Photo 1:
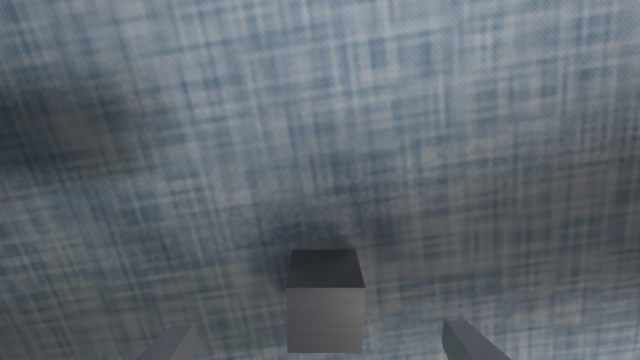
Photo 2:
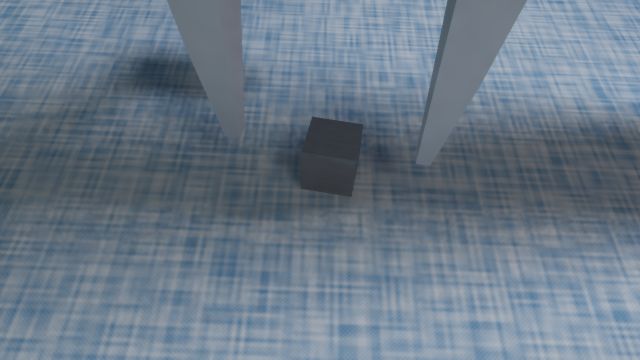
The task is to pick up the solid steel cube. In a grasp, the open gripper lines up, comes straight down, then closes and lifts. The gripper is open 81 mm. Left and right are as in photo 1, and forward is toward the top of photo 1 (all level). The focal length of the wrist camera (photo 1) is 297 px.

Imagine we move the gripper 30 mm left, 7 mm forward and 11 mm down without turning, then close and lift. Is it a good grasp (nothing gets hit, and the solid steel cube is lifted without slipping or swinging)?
No

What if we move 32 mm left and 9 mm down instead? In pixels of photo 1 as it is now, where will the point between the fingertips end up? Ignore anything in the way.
(229, 314)

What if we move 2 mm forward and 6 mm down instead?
(319, 314)
